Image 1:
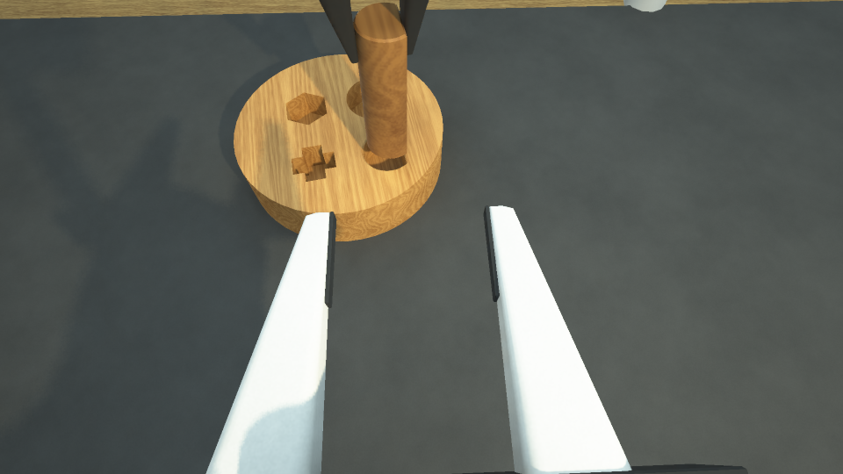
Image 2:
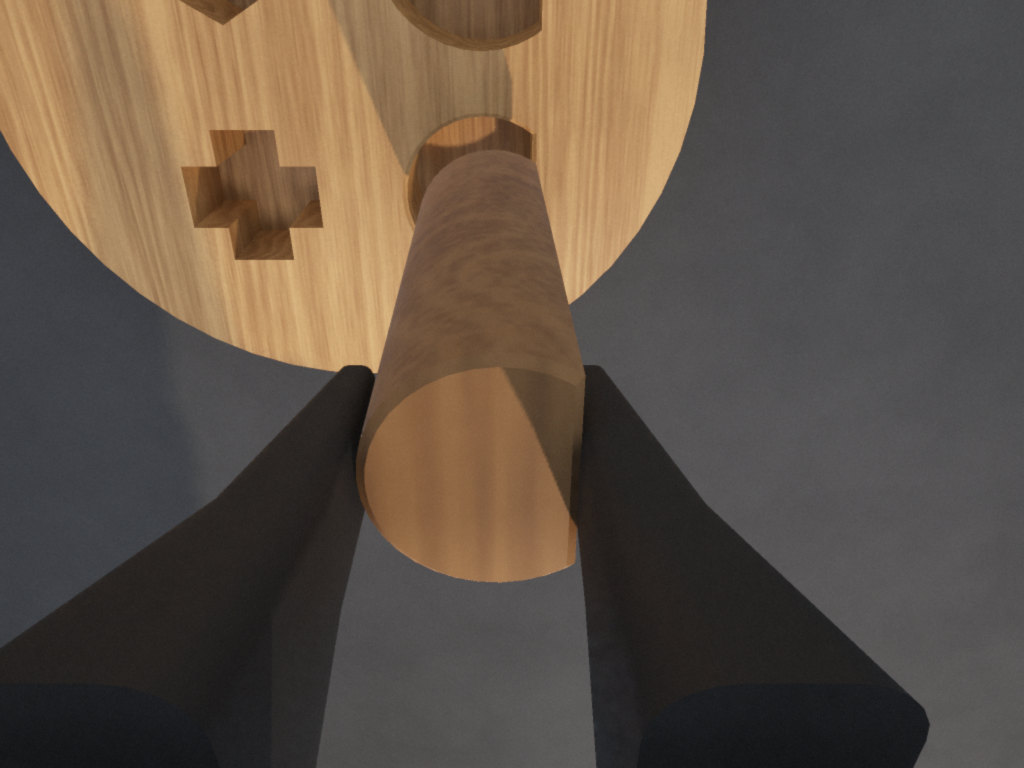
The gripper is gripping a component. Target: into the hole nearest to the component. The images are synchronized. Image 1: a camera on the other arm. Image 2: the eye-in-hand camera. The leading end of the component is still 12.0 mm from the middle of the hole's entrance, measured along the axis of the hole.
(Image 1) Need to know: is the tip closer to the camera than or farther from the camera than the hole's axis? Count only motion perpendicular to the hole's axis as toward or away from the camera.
Closer
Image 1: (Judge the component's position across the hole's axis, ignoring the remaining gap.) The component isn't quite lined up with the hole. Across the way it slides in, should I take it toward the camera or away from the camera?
away
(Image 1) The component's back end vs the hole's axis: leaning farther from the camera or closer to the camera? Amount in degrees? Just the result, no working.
Farther, 0.7 deg
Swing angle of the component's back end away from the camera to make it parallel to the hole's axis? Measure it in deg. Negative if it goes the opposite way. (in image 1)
-0.7
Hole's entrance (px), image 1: (387, 149)
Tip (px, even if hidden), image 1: (390, 141)
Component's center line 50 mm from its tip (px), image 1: (387, 89)
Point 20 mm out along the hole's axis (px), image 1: (385, 132)
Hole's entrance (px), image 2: (484, 197)
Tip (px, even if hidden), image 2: (493, 223)
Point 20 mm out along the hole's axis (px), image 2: (481, 224)
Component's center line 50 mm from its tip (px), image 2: (495, 312)
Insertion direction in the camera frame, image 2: [0.00, -0.50, 0.86]
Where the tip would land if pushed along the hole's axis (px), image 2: (494, 207)
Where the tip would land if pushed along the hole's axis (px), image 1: (391, 151)
